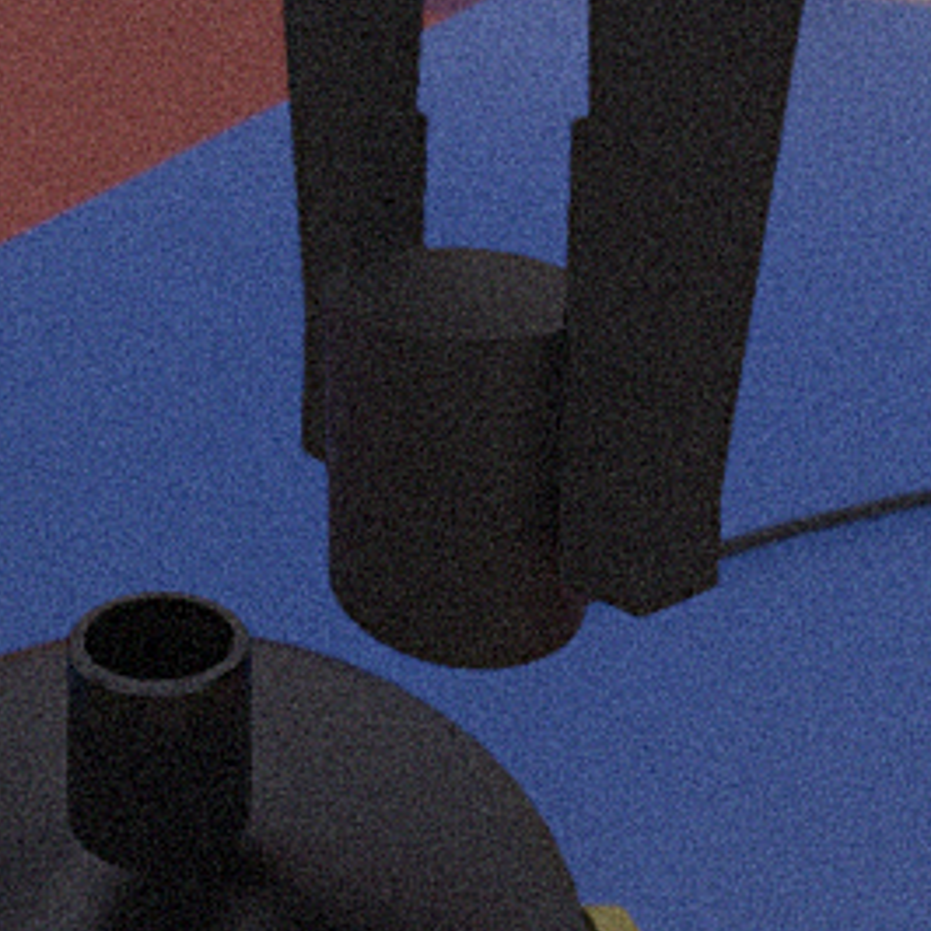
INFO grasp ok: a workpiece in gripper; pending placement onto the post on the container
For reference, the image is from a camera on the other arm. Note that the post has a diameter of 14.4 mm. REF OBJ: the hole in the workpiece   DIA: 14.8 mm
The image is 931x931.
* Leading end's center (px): (452, 582)
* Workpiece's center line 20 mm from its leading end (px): (455, 345)
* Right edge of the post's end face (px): (251, 642)
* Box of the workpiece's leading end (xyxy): [328, 511, 585, 673]
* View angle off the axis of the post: 61°
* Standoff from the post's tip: 0.3 cm
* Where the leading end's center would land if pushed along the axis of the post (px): (452, 624)
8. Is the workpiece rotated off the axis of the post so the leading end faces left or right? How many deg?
Right, 1°
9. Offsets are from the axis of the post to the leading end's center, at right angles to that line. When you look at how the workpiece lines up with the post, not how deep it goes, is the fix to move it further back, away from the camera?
No
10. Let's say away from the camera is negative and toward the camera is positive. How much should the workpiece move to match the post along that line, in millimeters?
+5 mm
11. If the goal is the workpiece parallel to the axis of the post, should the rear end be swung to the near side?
No
